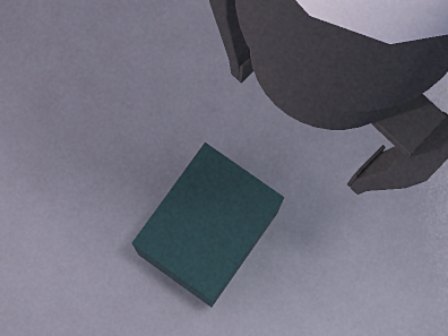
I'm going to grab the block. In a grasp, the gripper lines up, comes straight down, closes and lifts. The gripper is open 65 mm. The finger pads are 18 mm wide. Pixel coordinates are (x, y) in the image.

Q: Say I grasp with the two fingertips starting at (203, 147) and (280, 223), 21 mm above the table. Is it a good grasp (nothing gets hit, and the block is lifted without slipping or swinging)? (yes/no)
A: yes
